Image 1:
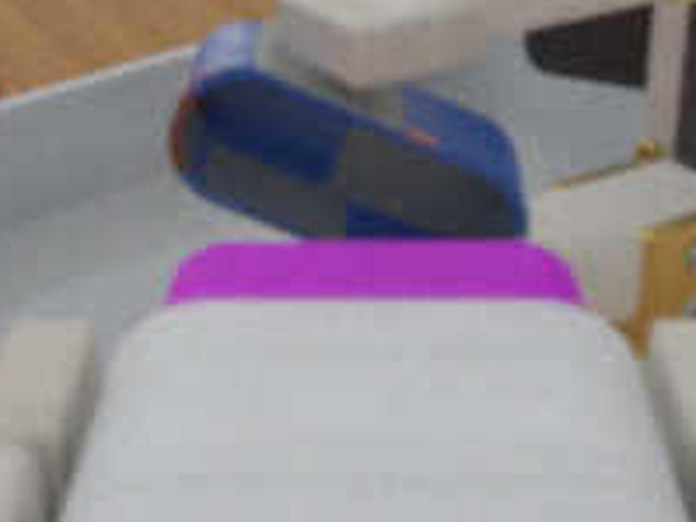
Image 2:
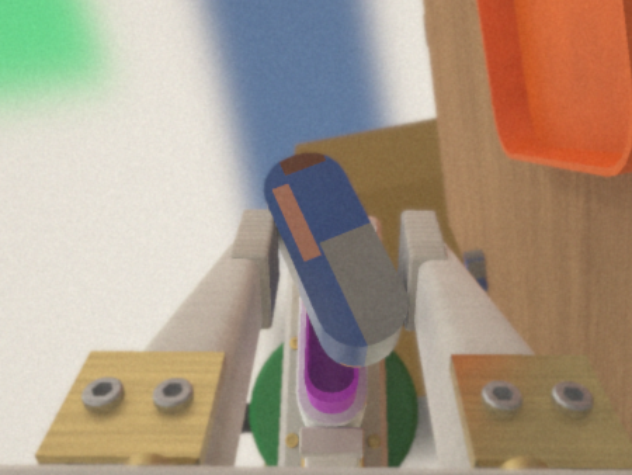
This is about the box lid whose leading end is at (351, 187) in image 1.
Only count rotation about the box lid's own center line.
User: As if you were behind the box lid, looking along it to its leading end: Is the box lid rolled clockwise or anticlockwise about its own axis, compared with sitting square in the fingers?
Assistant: anticlockwise
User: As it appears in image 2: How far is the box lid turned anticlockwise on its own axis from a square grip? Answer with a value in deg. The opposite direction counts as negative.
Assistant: 24.4
